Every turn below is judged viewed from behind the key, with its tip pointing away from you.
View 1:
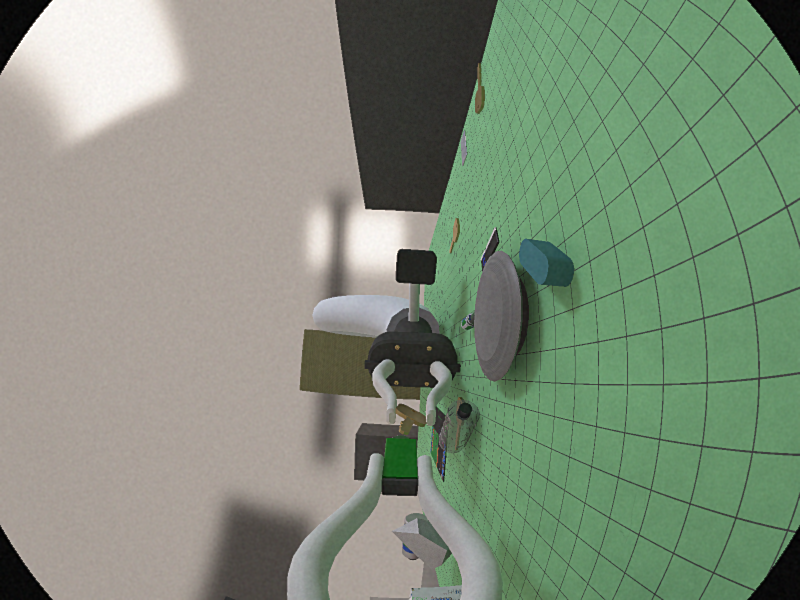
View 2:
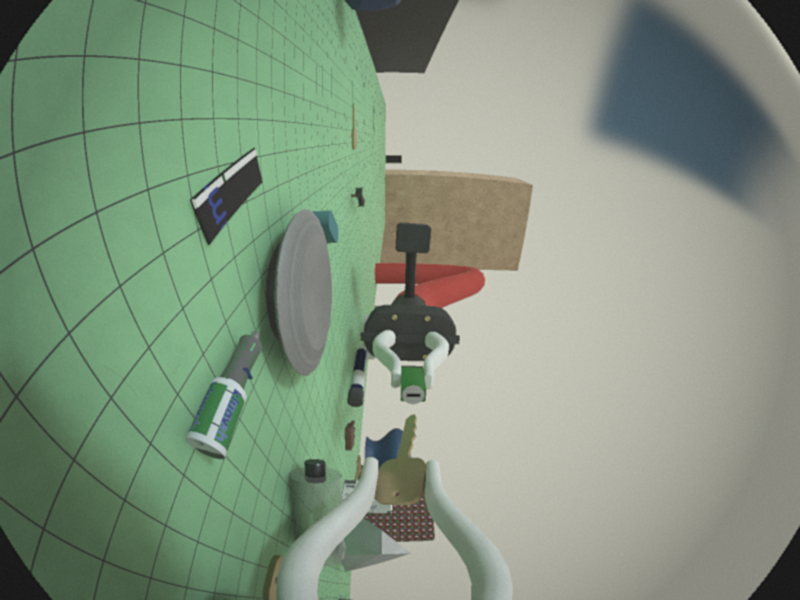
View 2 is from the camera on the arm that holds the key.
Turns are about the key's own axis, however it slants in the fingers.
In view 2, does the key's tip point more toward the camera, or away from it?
Away
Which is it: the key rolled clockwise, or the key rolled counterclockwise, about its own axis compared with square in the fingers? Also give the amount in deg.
25.7° counterclockwise
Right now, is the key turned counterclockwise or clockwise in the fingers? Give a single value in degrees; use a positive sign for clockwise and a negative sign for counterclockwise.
-25.7
